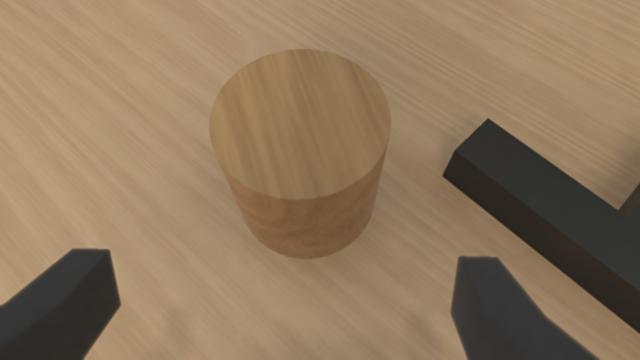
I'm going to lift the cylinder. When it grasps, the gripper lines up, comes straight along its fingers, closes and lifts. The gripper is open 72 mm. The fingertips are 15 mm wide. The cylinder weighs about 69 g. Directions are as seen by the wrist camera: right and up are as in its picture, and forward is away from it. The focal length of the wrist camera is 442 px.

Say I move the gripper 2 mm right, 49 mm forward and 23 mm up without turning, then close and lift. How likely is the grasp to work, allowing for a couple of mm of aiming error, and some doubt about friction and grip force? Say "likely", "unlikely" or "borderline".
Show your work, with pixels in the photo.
Open fingertips: (190, 174) and (413, 177)
Their height above the table: 32 mm
Way in: clear.
The fingers overlap it by 26 mm from their tips.
Width at the pads: 51 mm
Once gripped, the pads press on it about 10° from head-on.
Weight: about 69 g
Center of mass: (304, 161)
The pads can hold that.
Answer: likely

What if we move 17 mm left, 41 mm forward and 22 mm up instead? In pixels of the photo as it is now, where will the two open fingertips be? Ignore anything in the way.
(122, 175) and (356, 179)

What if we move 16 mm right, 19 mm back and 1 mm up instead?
(159, 294) and (586, 304)

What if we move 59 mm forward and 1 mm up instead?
(194, 238) and (401, 242)
